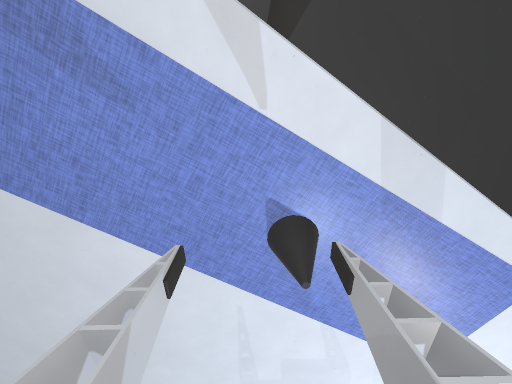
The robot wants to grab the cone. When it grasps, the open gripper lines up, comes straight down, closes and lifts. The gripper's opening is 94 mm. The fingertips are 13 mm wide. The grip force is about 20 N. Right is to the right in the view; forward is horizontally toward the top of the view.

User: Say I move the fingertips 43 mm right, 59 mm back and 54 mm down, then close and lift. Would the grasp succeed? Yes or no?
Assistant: Yes

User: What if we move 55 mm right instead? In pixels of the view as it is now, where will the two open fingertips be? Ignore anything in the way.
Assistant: [269, 252] and [415, 249]

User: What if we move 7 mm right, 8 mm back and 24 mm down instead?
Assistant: [204, 241] and [328, 238]

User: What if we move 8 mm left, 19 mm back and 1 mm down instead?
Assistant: [177, 274] and [315, 270]

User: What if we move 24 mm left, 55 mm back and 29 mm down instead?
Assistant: [175, 283] and [284, 280]

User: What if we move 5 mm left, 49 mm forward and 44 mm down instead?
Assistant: [186, 161] and [314, 158]

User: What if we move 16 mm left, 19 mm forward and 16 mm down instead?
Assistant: [164, 214] and [303, 211]

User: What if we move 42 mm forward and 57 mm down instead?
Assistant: [198, 165] and [315, 162]

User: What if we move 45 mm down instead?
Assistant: [200, 217] and [313, 215]
